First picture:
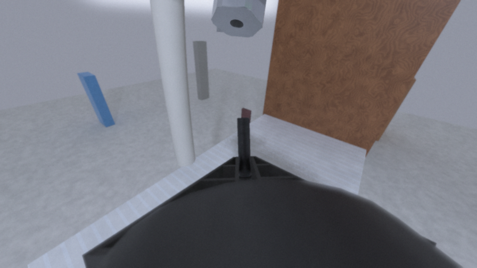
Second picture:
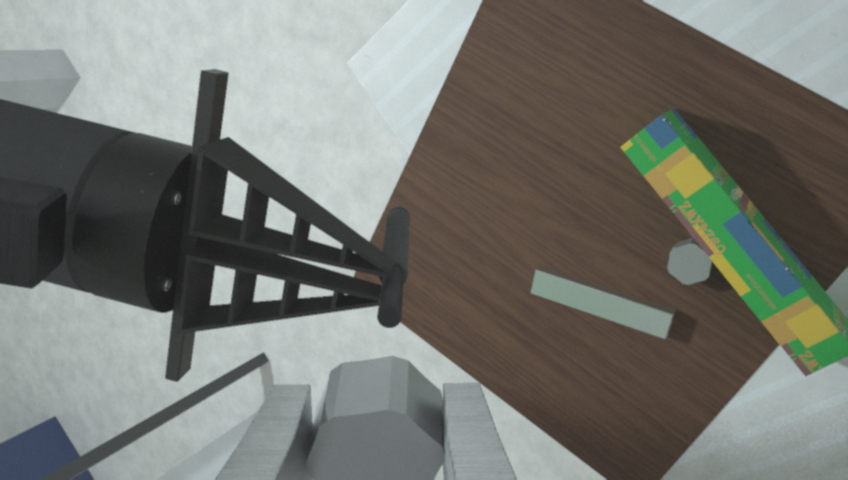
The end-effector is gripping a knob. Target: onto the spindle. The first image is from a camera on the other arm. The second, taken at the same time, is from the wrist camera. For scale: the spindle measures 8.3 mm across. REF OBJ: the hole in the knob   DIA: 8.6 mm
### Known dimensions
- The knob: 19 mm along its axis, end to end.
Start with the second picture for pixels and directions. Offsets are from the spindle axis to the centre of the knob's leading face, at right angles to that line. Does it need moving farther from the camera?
Yes.
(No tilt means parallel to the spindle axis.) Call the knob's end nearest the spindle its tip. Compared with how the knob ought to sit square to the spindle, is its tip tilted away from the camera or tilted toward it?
Toward it
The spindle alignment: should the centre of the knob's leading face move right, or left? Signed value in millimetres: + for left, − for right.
0
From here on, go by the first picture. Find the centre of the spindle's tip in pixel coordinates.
(243, 117)
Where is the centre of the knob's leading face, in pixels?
(236, 23)
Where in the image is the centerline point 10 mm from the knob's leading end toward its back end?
(239, 7)
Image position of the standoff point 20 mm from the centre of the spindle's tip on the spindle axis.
(242, 86)
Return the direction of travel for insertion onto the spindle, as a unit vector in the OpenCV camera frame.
[0.03, 1.00, 0.08]
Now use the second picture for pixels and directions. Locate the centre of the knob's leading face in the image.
(379, 404)
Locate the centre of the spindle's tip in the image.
(389, 317)
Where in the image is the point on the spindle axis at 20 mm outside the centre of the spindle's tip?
(386, 344)
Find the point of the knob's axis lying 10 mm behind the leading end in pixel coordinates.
(377, 432)
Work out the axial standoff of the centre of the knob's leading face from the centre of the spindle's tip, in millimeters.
58
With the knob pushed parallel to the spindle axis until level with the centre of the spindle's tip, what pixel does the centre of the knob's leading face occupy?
(389, 310)
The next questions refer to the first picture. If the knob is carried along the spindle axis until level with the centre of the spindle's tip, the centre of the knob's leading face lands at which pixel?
(239, 117)
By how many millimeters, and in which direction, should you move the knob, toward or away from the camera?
1 mm away from the camera
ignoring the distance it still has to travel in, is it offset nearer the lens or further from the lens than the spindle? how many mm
nearer the lens, 1 mm
